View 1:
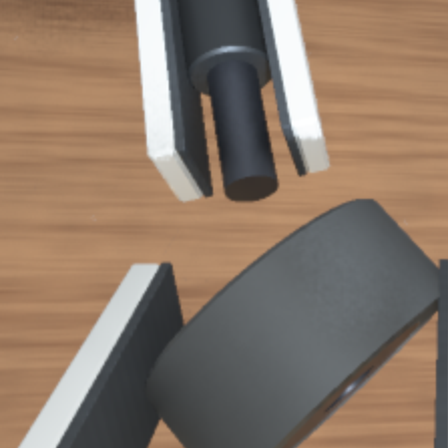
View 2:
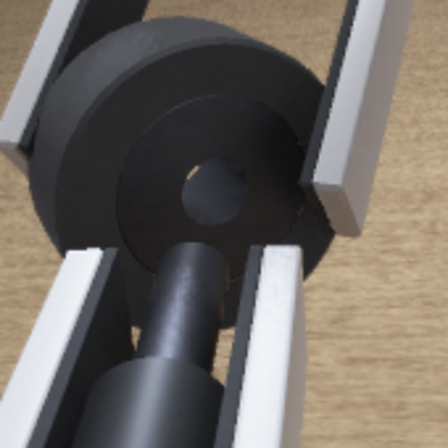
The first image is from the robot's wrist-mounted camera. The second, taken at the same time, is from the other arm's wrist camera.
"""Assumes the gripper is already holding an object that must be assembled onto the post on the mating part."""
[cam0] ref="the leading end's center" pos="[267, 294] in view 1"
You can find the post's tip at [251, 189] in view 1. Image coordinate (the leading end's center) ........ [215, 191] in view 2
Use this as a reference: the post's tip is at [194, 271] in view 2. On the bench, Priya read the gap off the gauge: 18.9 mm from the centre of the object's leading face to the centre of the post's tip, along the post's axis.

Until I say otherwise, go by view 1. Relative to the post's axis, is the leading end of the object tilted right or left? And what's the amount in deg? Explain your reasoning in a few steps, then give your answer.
Leading end at [267, 294]
10 mm back along its center line: [309, 342]
If it were straight, that would be at [277, 355]
The difference has a component of 33.2 px right
At about 6.81 px/mm, that's 33.2 / 6.81 = 4.9 mm
Its rear end leans asin(4.9 / 10) = 29° that way, so its leading end points left
Answer: Left, 29 deg
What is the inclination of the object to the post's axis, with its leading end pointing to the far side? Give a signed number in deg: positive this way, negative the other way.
-8
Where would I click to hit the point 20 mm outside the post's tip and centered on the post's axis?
[270, 300]
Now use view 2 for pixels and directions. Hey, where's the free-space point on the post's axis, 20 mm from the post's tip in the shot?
[213, 186]
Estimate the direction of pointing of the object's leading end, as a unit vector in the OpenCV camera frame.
[0.48, 0.21, -0.85]
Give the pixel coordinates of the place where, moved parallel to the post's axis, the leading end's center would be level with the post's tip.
[197, 272]
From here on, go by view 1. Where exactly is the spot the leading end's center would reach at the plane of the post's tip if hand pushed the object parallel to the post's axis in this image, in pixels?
[249, 190]
